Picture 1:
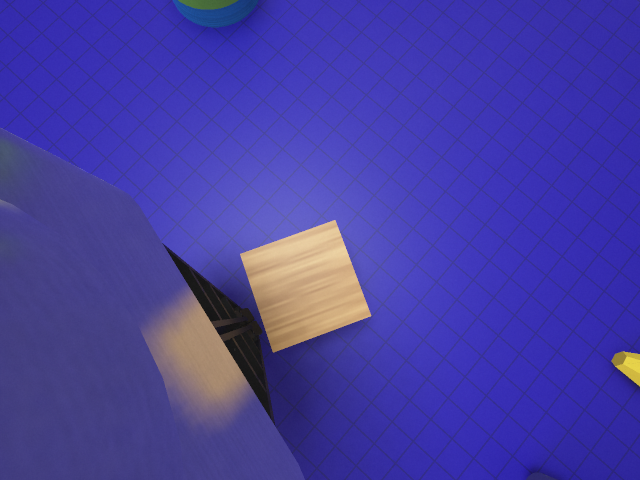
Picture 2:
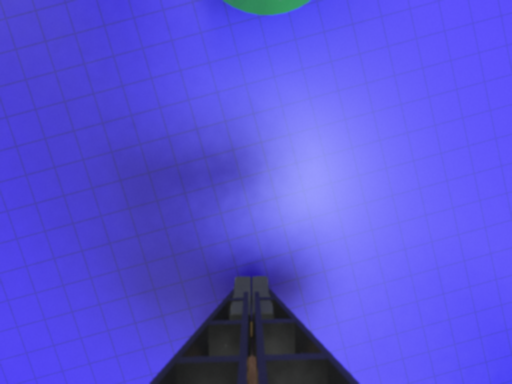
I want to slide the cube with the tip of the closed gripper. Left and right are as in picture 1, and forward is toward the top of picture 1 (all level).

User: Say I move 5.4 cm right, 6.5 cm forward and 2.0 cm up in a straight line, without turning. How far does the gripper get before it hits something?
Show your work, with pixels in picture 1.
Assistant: Path of the gripper's tip: [241, 328] to [341, 204]
Height above the table: 0.7 cm to 2.7 cm
After 0.6 cm, a finger hits the cube at [269, 342].
Answer: About 0.6 cm
